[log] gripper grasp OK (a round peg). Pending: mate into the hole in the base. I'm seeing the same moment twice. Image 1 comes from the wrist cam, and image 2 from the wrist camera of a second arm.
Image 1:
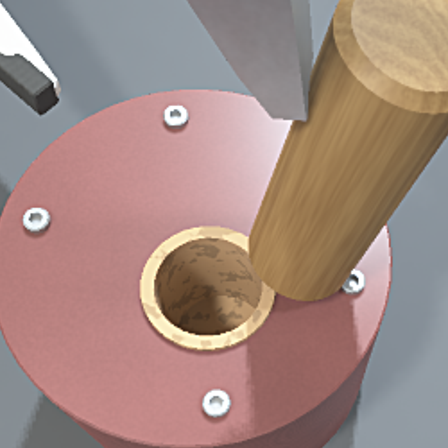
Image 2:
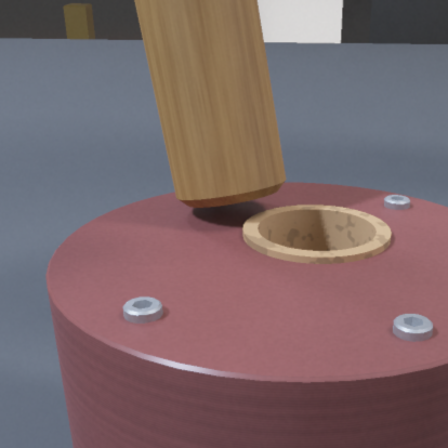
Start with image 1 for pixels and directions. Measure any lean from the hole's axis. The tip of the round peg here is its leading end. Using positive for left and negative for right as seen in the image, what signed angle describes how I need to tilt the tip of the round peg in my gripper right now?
-13.9°
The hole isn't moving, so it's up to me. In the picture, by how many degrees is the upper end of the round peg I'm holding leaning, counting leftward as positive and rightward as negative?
-13.9°
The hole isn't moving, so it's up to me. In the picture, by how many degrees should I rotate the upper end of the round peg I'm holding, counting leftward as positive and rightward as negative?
13.9°
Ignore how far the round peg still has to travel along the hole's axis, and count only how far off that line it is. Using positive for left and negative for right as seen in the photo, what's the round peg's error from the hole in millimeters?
-17.8 mm
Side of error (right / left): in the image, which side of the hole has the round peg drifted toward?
Right
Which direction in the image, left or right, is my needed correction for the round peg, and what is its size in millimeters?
Left, 17.8 mm
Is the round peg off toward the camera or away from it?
away
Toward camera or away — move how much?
3.5 mm toward the camera.
